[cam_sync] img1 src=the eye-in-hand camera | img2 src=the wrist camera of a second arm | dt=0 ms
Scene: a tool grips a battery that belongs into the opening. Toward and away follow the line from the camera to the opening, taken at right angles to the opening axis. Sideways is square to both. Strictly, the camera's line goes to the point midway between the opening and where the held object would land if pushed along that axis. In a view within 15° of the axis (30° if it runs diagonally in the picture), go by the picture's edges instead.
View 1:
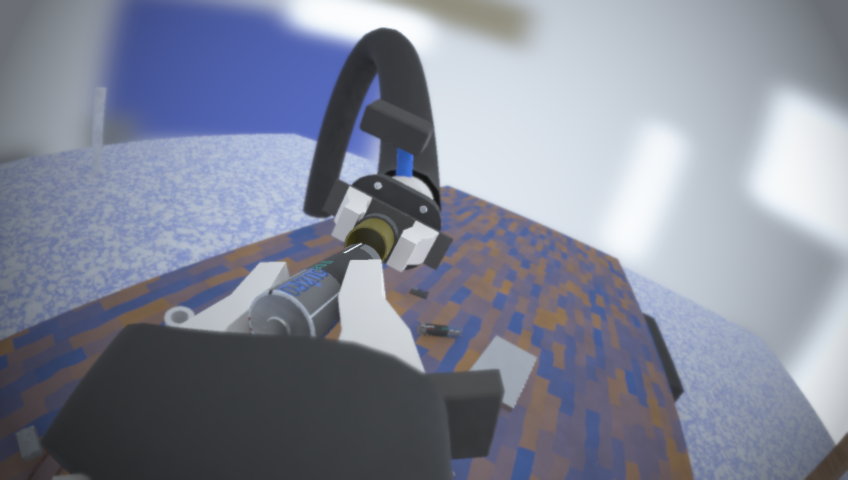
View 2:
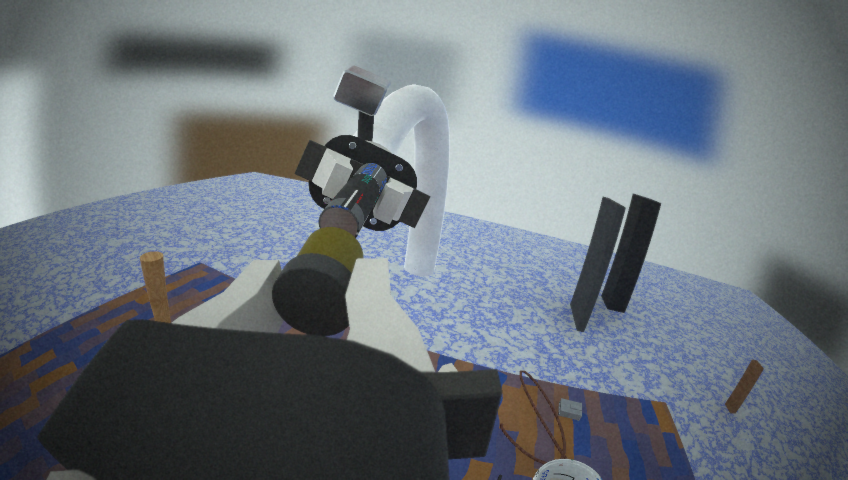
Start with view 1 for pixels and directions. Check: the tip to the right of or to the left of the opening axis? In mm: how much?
right, 3.2 mm
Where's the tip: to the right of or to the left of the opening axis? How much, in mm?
right, 3.2 mm
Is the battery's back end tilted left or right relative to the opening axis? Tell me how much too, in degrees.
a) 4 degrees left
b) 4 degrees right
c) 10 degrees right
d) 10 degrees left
a
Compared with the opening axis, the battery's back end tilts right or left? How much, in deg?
left, 4 degrees
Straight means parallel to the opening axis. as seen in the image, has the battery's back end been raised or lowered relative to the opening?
it's been raised.
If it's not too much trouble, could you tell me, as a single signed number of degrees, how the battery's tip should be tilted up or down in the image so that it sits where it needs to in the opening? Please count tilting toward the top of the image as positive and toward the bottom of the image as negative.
+4°
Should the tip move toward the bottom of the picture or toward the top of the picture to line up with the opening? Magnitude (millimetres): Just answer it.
up, 1.4 mm
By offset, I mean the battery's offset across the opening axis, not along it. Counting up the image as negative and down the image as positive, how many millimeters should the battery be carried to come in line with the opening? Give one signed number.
-1.4 mm
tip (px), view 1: [360, 265]
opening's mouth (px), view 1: [365, 247]
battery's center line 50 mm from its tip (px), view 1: [306, 307]
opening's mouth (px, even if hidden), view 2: [333, 254]
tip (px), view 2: [338, 225]
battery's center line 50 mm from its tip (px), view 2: [365, 185]
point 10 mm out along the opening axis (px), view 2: [339, 241]
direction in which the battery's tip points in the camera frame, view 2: [-0.08, 0.48, -0.88]
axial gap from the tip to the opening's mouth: 24.1 mm
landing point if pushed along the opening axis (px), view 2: [324, 253]
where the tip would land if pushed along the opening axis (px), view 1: [372, 250]
